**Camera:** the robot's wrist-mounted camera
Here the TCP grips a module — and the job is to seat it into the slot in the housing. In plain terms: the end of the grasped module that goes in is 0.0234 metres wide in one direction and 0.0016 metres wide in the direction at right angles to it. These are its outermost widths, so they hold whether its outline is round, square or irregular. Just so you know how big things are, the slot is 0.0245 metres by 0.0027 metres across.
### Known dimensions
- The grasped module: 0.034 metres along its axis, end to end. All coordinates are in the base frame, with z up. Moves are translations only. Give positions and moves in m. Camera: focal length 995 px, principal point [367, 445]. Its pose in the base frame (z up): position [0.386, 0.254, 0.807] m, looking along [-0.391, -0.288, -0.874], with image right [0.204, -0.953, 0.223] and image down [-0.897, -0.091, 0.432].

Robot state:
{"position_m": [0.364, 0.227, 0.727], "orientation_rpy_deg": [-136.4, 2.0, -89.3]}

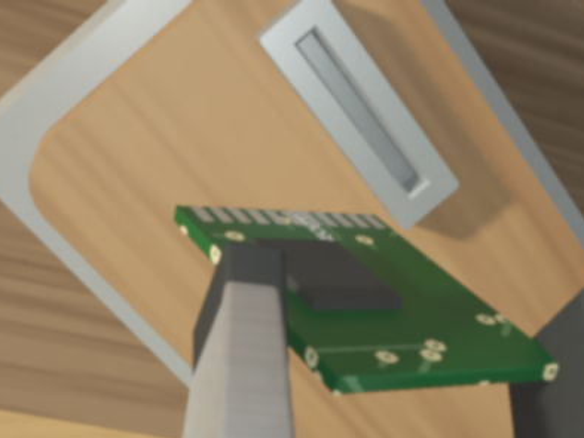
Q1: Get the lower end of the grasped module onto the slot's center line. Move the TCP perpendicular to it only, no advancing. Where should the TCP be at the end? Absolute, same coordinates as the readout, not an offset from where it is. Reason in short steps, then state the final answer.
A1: Now at [0.364, 0.227, 0.727]
Move by [0.009, -0.014, 0.000]
x: 0.364 + 0.009 = 0.373
y: 0.227 - 0.014 = 0.213
z: 0.727 + 0.000 = 0.727
=> [0.373, 0.213, 0.727]
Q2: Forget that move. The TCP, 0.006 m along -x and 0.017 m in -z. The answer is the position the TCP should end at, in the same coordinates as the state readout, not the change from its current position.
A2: [0.358, 0.227, 0.710]
